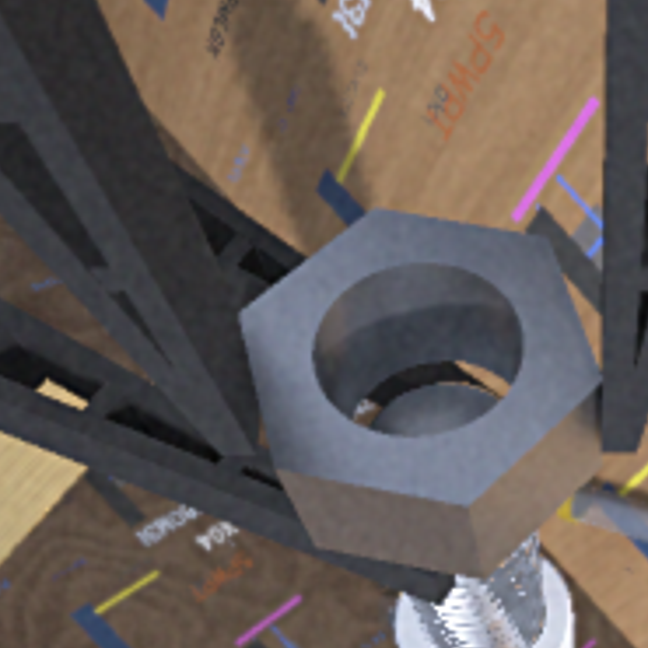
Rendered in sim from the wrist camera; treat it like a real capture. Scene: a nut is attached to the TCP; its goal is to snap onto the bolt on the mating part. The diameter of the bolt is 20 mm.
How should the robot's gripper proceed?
It's lined up and straight, so guide it straight on.

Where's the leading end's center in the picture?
(440, 437)

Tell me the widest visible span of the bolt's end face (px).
160 px

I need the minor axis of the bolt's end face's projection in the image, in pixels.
136 px

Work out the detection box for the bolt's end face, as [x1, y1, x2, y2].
[364, 383, 522, 520]

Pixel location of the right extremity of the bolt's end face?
(521, 432)

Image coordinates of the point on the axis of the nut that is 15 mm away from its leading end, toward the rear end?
(421, 358)

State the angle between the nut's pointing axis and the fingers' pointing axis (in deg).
0°

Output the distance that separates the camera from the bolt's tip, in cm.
12.5 cm

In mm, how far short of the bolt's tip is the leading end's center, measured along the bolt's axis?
2.3 mm

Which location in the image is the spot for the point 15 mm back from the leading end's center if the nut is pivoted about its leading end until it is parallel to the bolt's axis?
(420, 358)

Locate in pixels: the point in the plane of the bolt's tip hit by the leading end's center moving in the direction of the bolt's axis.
(442, 448)
